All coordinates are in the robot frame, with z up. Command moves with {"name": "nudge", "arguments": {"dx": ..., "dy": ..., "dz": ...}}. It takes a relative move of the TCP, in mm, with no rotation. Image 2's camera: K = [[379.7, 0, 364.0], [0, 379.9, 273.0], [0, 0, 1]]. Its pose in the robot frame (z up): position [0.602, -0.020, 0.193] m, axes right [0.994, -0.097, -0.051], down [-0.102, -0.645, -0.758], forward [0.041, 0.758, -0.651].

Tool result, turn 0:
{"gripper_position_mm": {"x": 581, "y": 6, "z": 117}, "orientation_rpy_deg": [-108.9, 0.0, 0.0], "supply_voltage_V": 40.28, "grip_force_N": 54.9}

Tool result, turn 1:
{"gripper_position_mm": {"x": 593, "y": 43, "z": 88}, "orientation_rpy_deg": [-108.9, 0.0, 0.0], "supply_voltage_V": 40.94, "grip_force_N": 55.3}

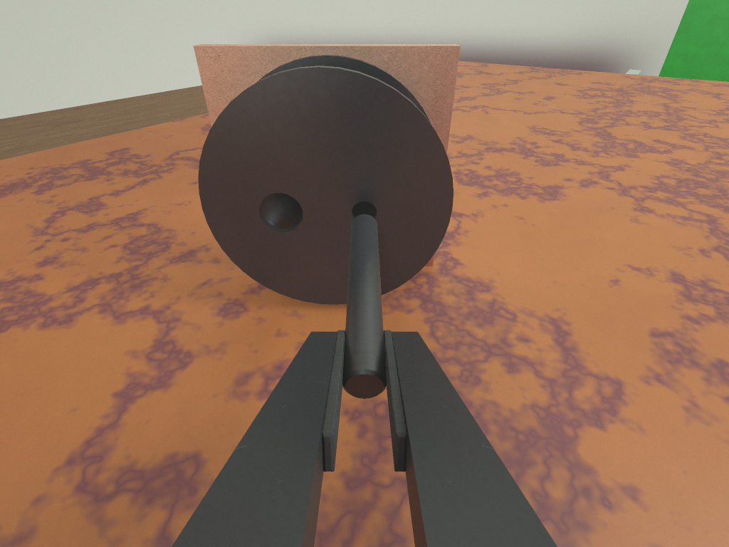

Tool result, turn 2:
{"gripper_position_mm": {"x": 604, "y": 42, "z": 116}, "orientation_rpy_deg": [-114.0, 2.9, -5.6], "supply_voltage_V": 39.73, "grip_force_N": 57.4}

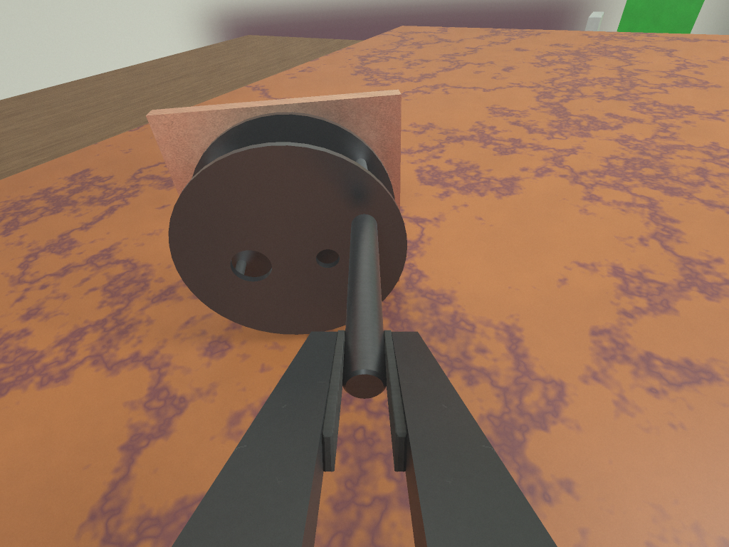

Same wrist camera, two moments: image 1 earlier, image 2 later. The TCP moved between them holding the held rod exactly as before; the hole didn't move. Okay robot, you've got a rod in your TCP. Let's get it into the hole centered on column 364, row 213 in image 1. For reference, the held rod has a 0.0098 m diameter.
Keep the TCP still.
{"name": "nudge", "arguments": {"dx": 0, "dy": 0, "dz": 0}}
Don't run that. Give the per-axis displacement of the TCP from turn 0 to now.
{"x": 23, "y": 36, "z": -1}
